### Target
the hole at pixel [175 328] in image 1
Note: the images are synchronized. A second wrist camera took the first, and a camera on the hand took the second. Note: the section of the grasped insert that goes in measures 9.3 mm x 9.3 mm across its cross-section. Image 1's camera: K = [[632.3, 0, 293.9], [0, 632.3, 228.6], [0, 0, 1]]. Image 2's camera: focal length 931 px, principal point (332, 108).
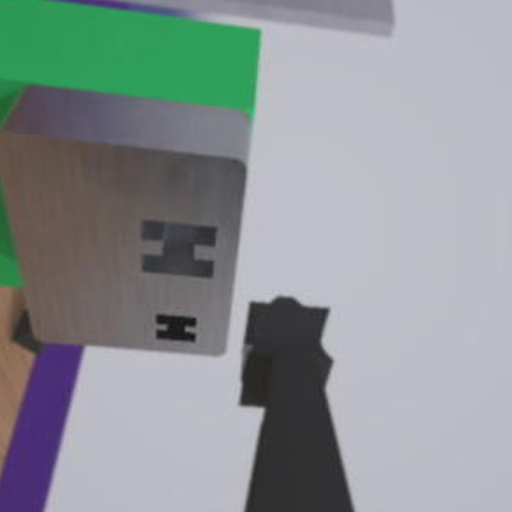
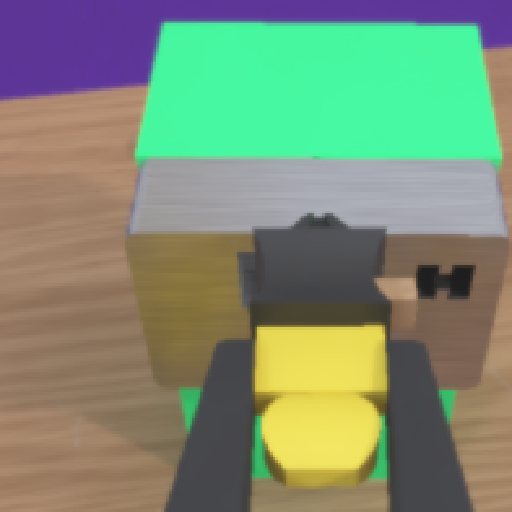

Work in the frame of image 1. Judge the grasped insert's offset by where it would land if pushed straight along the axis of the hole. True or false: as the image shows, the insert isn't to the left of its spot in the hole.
True
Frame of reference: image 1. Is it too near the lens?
Yes
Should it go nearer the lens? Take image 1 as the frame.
No
